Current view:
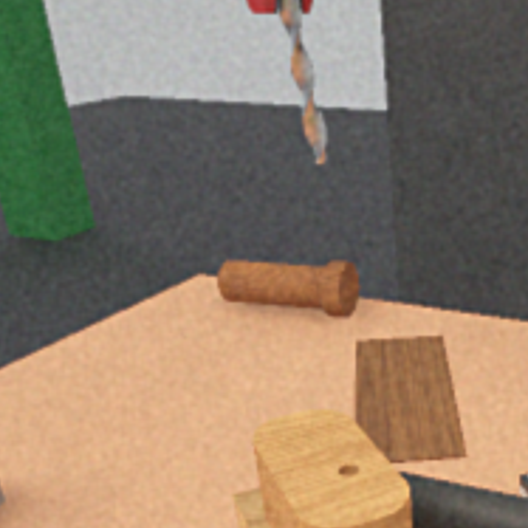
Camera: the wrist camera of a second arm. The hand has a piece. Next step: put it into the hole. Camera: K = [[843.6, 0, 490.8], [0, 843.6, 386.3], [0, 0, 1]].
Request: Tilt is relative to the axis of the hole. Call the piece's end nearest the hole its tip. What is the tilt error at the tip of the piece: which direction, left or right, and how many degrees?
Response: Right, 6°

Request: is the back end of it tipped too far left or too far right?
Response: left

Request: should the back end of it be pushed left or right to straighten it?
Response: right

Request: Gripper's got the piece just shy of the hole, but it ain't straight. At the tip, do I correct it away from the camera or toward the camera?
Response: Toward

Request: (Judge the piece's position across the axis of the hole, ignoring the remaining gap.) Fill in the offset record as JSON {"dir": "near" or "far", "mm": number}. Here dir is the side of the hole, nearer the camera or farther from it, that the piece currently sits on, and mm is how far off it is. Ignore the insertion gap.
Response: {"dir": "near", "mm": 4.3}
